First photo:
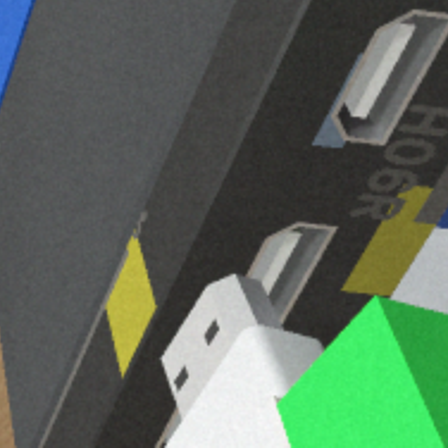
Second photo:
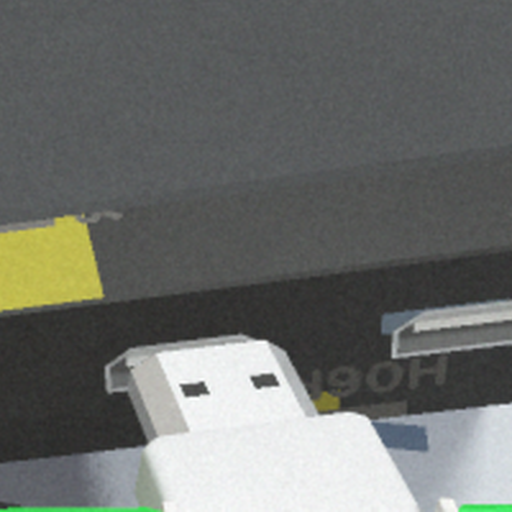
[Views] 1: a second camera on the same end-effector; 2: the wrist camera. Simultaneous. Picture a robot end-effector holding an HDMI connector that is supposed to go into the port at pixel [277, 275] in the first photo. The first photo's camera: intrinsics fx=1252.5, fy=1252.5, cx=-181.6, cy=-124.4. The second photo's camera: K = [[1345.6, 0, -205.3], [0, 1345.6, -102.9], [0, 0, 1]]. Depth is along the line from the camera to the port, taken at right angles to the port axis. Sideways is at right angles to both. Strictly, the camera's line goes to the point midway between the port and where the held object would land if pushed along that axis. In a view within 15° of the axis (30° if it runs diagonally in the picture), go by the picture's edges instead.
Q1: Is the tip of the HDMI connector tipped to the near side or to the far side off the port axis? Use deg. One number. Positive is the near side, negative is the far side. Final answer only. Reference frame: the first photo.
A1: -6
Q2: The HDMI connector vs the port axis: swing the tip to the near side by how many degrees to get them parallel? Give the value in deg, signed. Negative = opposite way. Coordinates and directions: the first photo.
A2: +6
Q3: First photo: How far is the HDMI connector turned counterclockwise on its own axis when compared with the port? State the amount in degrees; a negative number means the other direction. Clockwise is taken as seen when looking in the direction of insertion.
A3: -10
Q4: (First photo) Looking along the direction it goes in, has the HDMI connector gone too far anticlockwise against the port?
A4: No
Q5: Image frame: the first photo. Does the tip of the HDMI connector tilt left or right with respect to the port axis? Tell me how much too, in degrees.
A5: Left, 4°
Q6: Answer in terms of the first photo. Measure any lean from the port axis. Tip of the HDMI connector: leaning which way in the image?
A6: Left
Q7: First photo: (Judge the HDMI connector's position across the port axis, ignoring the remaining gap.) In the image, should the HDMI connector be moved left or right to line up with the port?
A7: Right
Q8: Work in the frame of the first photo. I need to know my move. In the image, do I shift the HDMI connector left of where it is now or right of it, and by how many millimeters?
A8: Right of it, 8 mm
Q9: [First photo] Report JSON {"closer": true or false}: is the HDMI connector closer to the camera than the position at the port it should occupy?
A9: {"closer": true}
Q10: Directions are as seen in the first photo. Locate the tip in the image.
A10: x=204, y=326
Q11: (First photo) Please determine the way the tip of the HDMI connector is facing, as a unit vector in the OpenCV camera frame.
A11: [-0.03, -0.44, 0.90]
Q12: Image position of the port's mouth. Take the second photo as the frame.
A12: x=187, y=362
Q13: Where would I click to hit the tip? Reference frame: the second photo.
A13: x=206, y=361
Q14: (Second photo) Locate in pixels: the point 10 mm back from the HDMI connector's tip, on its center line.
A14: x=253, y=461
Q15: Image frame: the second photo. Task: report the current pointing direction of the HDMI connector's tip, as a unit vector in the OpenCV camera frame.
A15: [-0.13, -0.53, 0.84]
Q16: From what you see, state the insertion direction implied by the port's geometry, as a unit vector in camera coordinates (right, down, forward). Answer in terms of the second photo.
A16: [0.00, -0.55, 0.84]
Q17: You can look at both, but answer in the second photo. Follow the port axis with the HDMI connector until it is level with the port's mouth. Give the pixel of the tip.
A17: x=186, y=294
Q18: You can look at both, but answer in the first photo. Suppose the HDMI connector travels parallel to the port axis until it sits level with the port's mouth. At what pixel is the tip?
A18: x=185, y=263
